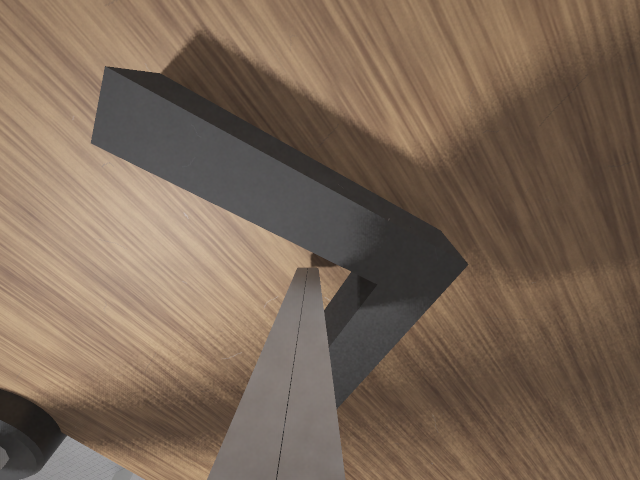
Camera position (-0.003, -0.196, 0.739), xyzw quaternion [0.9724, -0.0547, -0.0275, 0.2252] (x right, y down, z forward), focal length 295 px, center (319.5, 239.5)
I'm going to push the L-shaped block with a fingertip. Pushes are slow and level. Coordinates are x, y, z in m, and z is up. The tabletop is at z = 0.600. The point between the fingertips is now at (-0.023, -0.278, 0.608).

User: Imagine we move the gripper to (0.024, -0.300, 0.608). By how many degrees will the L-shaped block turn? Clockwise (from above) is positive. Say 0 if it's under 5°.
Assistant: 0
